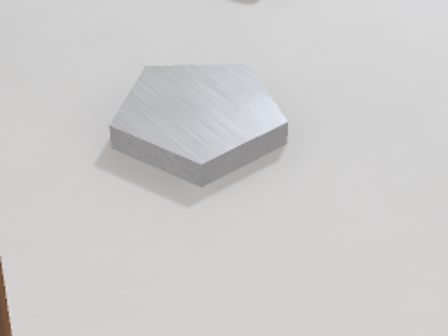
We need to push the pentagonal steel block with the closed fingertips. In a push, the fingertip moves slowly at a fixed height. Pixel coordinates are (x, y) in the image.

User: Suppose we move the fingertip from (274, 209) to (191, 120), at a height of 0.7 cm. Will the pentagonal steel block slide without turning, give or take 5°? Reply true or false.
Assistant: false
